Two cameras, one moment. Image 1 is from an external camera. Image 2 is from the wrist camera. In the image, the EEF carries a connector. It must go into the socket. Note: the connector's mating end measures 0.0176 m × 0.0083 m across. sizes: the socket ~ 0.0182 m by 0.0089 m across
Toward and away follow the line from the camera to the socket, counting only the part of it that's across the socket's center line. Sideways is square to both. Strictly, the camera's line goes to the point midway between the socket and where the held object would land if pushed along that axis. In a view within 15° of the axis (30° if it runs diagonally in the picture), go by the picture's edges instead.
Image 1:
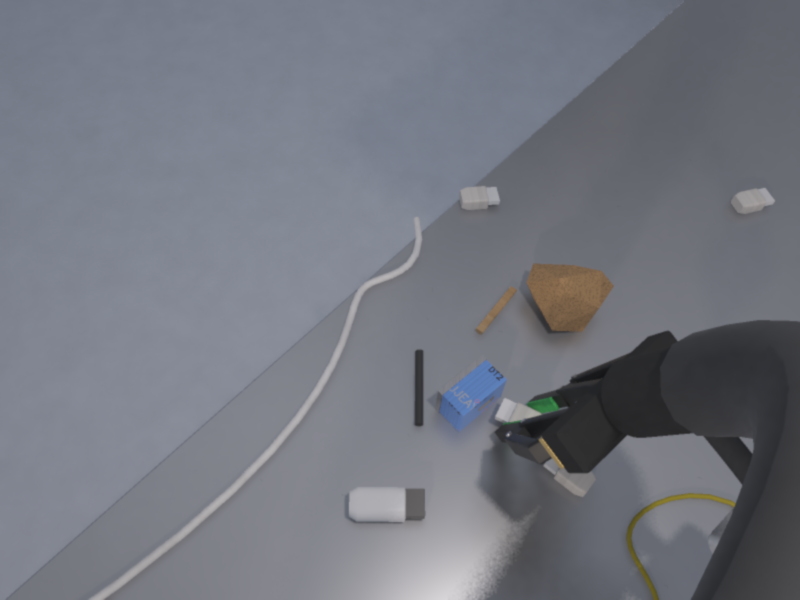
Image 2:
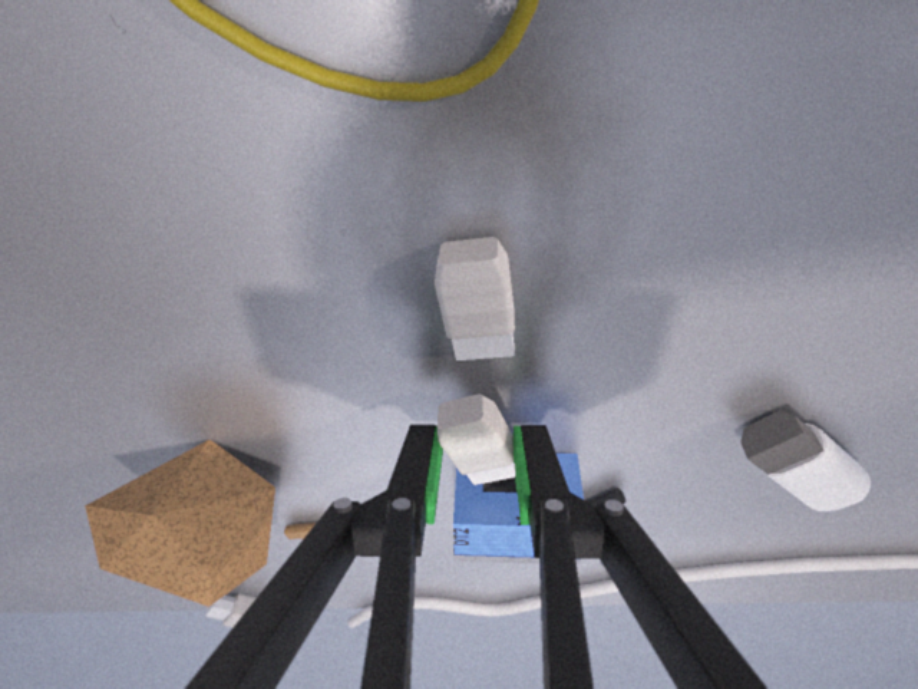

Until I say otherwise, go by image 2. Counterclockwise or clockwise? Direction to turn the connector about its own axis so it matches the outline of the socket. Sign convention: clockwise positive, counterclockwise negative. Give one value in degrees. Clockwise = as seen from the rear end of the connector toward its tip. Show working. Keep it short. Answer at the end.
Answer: Across its tip, its midline runs from (474, 474) to (520, 465)
Matched to the socket, that would run from (474, 474) to (520, 466)
So it's rolled about 1° counterclockwise
So: 1
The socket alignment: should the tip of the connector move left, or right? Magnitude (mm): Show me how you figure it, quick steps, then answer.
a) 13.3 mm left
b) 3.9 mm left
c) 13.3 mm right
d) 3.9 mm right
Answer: Tip at (497, 470), socket at (507, 482)
Gap along the axis ≈ 10.1 mm
Pushed straight in, it lands at (496, 485)
Its miss has a component of 10.5 px left
Scale that way ≈ 2.68 px/mm
Offset = 10.5 / 2.68 = 3.9 mm
So: d
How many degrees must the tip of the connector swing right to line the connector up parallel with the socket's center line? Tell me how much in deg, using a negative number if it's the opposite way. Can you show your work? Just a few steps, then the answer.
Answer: Tip at (497, 470)
30 mm back along its center line: (467, 422)
If it were straight, that would be at (499, 417)
The difference has a component of 32.4 px left
At about 3.09 px/mm, that's 32.4 / 3.09 = 10.5 mm
Its rear end leans asin(10.5 / 30) = 20° that way, so its tip points right
So: -20
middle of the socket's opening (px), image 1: (486, 404)
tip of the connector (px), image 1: (499, 409)
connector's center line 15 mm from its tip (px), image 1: (517, 417)
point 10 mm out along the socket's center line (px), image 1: (495, 412)
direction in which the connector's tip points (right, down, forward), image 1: [-0.88, -0.40, 0.25]
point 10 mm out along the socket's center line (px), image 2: (508, 466)
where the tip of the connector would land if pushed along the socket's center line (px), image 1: (490, 400)
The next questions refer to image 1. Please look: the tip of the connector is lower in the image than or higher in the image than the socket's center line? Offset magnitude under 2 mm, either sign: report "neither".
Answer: higher
